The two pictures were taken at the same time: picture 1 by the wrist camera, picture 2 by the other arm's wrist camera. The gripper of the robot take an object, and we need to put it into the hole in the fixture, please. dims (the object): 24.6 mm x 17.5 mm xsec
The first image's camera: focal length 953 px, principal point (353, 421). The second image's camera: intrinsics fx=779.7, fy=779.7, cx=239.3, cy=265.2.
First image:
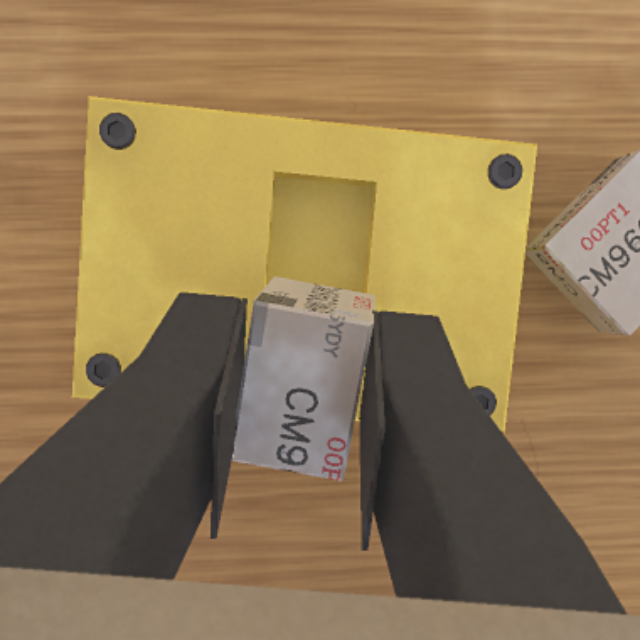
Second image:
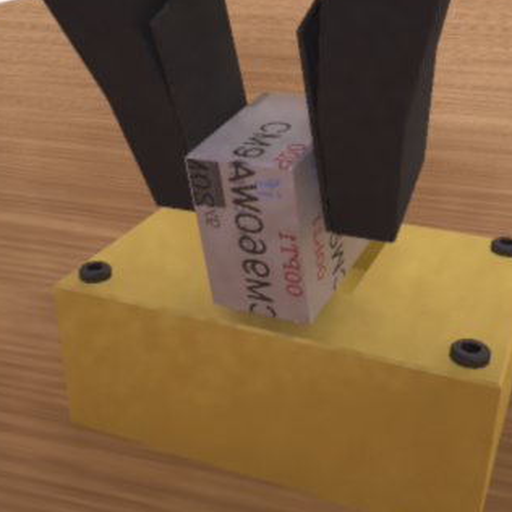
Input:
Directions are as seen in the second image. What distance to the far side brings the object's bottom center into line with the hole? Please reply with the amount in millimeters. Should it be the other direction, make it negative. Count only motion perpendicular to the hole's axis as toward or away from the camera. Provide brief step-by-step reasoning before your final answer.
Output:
Bottom at (293, 275), hole at (325, 256)
Gap along the axis ≈ 4.8 mm
Pushed straight in, it lands at (293, 299)
Its miss has a component of 44.2 px to the near side
Scale that way ≈ 2.52 px/mm
Offset = 44.2 / 2.52 = 17.5 mm
Answer: 17.5
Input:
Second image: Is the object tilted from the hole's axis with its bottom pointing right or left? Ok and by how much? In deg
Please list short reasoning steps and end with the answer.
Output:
Bottom at (293, 275)
20 mm back along its center line: (280, 169)
If it were straight, that would be at (296, 163)
The difference has a component of 15.3 px left
At about 6.35 px/mm, that's 15.3 / 6.35 = 2.4 mm
Its top leans asin(2.4 / 20) = 7° that way, so its bottom points right
Answer: Right, 7 degrees
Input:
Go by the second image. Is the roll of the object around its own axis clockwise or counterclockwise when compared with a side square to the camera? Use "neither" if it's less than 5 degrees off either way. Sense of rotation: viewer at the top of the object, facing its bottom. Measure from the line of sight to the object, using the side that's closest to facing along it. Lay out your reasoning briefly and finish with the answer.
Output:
Across its bottom, its midline runs from (251, 267) to (338, 283)
Square to the camera, that would run from (246, 280) to (341, 269)
So it's rolled about 30° clockwise
Answer: Clockwise
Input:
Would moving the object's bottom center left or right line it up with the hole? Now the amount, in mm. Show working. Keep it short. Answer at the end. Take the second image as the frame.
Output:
Bottom at (293, 275), hole at (325, 256)
Gap along the axis ≈ 4.8 mm
Pushed straight in, it lands at (293, 299)
Its miss has a component of 30.5 px left
Scale that way ≈ 5.49 px/mm
Offset = 30.5 / 5.49 = 5.6 mm
Answer: Right, 5.6 mm
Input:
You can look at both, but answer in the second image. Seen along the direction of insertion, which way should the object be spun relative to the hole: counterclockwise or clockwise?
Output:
It should be spun counterclockwise.
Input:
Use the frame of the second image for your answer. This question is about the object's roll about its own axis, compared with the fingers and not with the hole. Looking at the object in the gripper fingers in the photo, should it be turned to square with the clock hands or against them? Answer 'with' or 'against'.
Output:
against
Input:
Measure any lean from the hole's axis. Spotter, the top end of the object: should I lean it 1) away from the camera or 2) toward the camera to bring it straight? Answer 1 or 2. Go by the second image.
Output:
1
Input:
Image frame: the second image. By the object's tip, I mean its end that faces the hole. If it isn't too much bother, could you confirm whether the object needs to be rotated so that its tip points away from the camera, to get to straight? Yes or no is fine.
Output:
No
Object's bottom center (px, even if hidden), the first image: (312, 354)
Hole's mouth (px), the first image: (319, 249)
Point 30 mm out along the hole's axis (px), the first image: (324, 239)
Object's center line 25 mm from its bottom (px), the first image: (300, 389)
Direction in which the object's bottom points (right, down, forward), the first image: [0.03, -0.27, 0.96]
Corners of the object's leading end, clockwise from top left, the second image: (281, 233), (364, 246), (308, 324), (218, 305)
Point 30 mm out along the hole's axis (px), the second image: (332, 102)
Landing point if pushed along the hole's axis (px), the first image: (312, 353)
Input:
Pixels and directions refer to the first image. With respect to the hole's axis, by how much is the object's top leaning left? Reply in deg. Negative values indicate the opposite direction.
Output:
5
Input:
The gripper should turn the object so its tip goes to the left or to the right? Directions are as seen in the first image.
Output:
So the tip goes to the left.
